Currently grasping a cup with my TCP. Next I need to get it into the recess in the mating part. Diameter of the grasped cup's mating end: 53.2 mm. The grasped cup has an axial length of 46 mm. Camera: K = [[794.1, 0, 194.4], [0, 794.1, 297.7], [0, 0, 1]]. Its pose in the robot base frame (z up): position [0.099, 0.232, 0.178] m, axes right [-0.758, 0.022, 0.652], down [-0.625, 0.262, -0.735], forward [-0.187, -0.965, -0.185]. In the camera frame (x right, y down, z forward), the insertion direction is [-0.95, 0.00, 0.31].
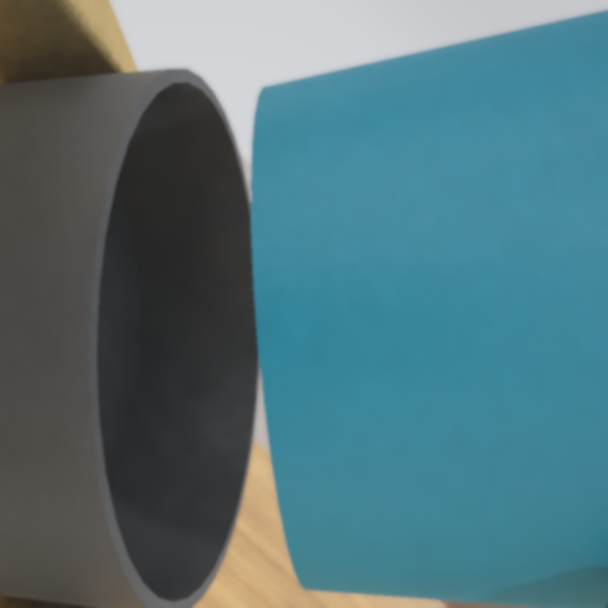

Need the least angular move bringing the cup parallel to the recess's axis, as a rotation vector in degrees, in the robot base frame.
[-5, -3, -3]
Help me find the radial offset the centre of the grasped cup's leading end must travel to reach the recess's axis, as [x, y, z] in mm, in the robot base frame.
[-0.1, 0.8, -0.5]
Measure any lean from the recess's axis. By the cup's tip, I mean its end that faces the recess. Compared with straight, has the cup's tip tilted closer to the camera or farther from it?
Closer to the camera.
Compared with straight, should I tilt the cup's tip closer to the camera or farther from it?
Farther from the camera.
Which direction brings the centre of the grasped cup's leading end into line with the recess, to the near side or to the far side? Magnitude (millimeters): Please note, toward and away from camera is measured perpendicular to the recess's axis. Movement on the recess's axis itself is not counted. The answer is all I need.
1 mm to the near side
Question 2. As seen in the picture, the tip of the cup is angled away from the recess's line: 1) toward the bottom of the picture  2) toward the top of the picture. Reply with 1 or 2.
1
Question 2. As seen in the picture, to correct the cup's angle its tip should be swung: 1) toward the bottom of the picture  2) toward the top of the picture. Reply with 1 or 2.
2
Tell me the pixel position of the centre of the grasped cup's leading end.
(293, 333)
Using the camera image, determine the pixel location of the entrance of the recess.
(201, 338)
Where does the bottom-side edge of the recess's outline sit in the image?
(198, 589)
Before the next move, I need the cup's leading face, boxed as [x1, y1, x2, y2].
[251, 88, 320, 589]
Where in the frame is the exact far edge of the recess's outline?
(258, 338)
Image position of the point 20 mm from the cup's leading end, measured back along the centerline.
(484, 318)
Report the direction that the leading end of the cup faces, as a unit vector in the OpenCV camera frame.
[-0.97, 0.09, 0.22]
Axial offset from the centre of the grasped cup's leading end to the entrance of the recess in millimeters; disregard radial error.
10 mm
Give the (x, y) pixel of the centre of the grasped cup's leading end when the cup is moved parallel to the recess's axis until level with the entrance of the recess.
(203, 332)
